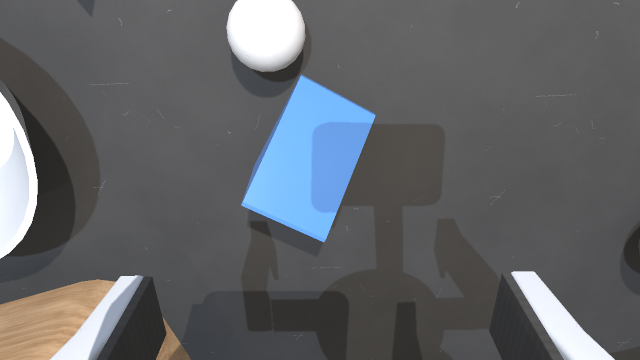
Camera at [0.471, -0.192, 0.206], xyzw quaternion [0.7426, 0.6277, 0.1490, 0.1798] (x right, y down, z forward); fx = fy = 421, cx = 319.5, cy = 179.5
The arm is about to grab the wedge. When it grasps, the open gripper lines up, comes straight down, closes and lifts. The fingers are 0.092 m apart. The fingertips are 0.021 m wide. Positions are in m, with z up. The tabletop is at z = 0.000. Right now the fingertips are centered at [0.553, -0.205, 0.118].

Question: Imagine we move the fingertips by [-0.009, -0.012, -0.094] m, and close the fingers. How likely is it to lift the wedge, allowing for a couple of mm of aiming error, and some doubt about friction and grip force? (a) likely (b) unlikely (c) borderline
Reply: b
